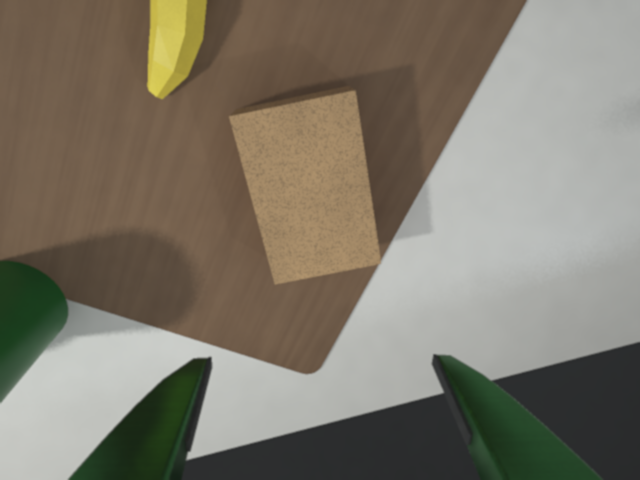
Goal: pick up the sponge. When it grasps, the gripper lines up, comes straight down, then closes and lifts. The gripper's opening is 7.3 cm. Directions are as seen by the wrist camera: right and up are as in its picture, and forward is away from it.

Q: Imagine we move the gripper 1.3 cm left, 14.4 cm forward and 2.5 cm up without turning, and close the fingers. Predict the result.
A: It slips out as the fingers close.

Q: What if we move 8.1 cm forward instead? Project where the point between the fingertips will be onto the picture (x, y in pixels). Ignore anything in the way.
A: (322, 316)

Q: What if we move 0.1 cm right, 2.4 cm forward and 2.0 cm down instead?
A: (325, 394)
